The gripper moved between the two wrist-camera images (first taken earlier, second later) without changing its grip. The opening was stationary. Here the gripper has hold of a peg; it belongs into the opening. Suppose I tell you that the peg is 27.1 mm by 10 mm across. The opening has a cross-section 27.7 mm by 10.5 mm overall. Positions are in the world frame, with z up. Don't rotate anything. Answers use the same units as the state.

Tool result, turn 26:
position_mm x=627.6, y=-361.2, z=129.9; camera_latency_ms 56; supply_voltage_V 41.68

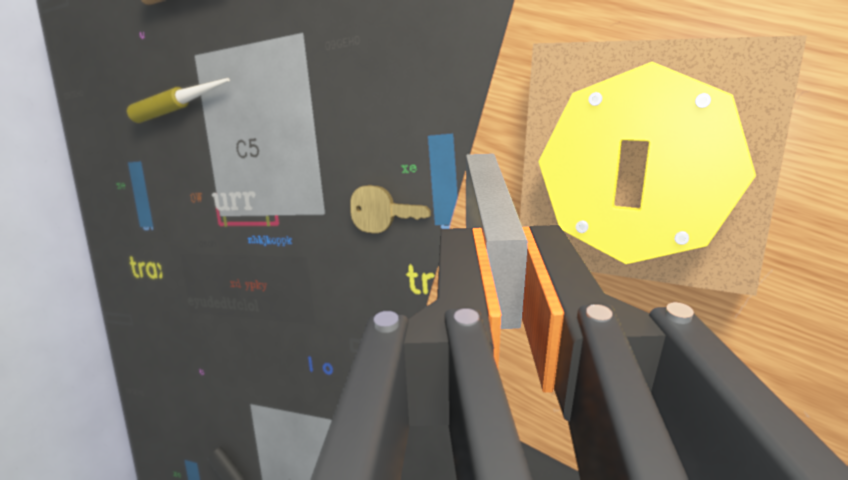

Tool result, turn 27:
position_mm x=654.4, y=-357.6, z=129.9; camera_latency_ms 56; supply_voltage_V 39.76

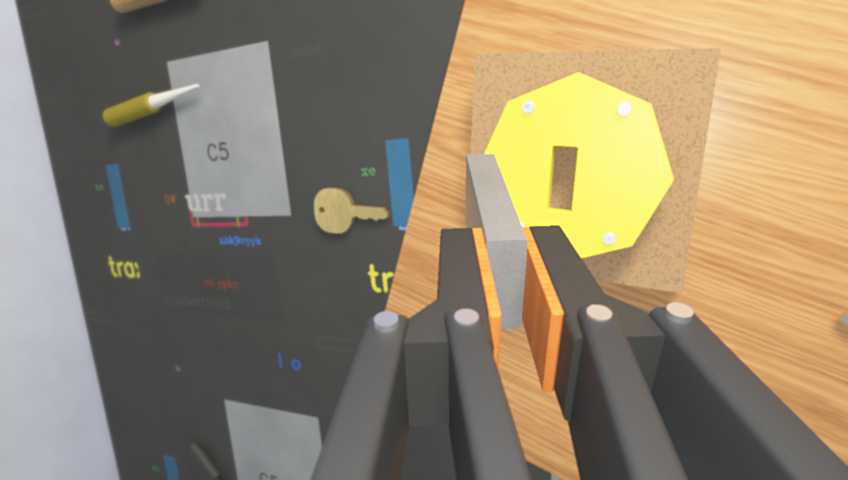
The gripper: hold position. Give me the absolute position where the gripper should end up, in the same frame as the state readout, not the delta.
x=654.4, y=-357.6, z=129.9
